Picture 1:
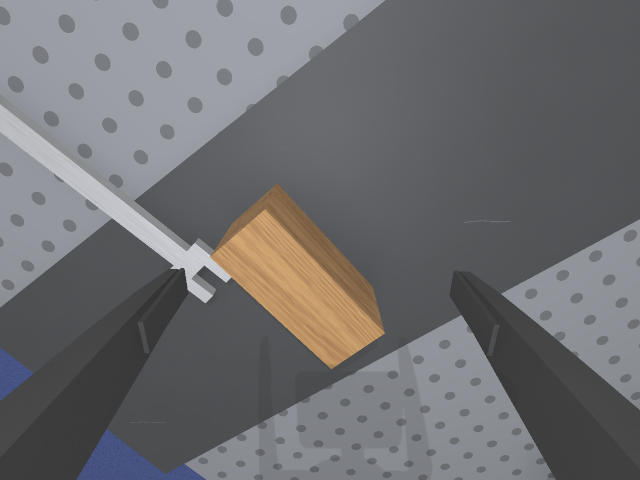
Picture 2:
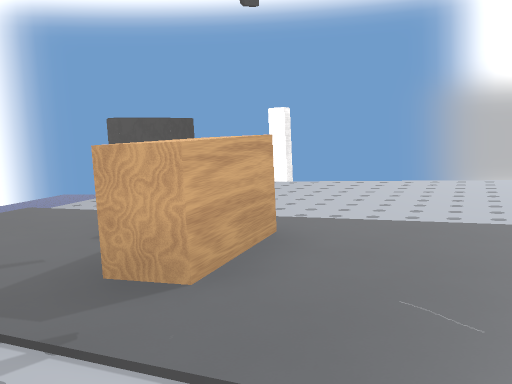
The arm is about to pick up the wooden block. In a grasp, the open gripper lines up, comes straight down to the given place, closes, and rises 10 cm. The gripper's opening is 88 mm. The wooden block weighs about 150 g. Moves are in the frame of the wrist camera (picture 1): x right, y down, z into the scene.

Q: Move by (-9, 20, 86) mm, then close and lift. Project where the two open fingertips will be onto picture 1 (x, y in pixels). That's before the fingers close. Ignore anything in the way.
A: (227, 298) and (381, 299)

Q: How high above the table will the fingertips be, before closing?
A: 61 mm

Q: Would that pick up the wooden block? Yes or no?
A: No

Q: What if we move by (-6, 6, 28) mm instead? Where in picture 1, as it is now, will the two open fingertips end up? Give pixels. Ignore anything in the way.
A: (196, 288) and (410, 290)

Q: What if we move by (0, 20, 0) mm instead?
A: (186, 340) and (451, 343)

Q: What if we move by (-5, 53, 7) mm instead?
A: (178, 427) and (428, 429)

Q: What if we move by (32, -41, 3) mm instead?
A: (284, 158) and (541, 160)

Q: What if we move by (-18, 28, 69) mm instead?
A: (202, 319) and (369, 320)

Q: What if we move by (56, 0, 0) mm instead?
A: (354, 280) and (618, 282)

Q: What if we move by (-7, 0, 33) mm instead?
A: (198, 271) and (405, 273)

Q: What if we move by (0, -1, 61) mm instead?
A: (232, 265) and (407, 266)
